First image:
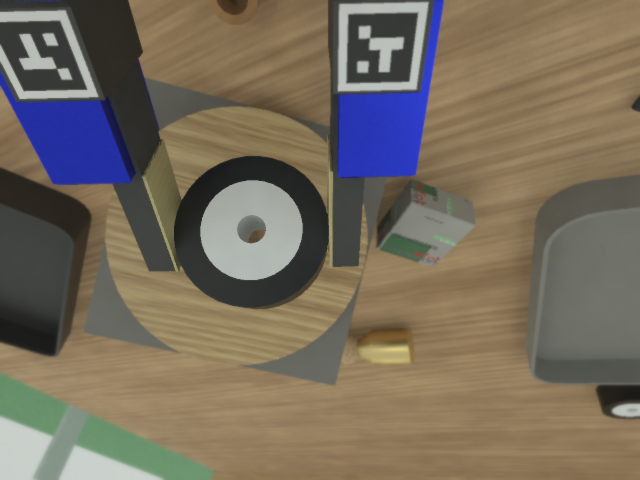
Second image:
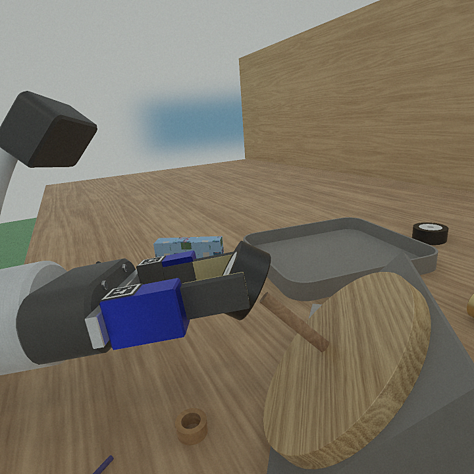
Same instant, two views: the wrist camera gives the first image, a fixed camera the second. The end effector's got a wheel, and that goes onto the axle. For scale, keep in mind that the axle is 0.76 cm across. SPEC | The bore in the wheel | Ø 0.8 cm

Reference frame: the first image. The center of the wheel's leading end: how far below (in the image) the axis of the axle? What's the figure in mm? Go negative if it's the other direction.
0
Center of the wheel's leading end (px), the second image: (254, 286)
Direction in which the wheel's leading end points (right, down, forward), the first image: [0.00, 0.19, 0.98]
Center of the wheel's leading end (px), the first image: (260, 241)
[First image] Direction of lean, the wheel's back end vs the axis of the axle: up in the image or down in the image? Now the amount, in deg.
13° up
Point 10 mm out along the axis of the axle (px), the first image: (245, 240)
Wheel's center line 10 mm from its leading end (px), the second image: (239, 279)
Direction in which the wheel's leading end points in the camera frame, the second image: [0.90, 0.43, 0.08]
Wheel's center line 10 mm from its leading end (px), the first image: (256, 235)
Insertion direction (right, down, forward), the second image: [0.77, 0.63, 0.04]
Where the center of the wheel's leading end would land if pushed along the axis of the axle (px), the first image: (262, 240)
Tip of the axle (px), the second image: (263, 297)
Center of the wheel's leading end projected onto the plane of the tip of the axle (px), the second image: (264, 294)
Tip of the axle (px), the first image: (248, 239)
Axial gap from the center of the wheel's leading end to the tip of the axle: 7 mm
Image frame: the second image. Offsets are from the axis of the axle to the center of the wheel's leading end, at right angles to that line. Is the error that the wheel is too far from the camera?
Yes
